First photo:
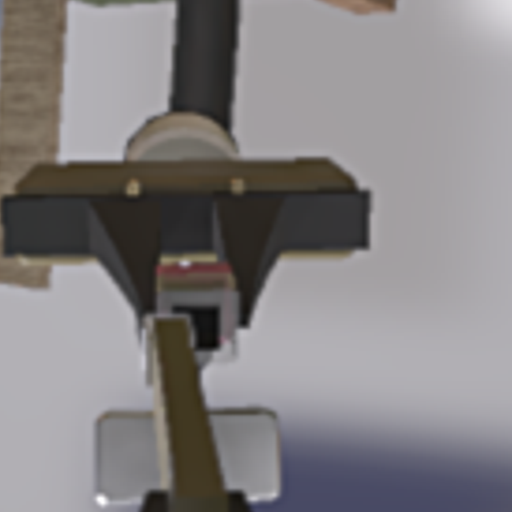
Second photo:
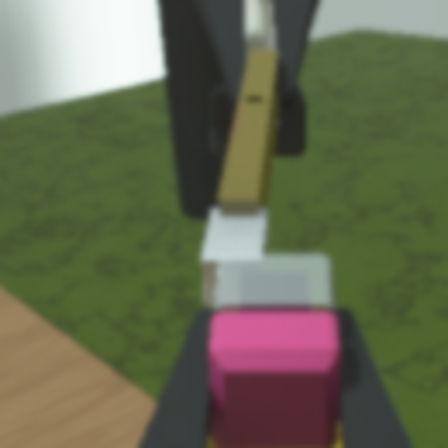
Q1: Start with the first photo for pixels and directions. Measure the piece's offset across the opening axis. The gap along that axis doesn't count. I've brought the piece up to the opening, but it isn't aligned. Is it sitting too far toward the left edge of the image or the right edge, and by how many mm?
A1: The left edge, 6.6 mm

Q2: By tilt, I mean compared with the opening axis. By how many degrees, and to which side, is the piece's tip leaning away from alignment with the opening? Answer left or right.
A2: 3 degrees, left

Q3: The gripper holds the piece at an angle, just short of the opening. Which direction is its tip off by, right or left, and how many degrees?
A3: Left, 3 degrees

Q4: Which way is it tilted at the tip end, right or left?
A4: left
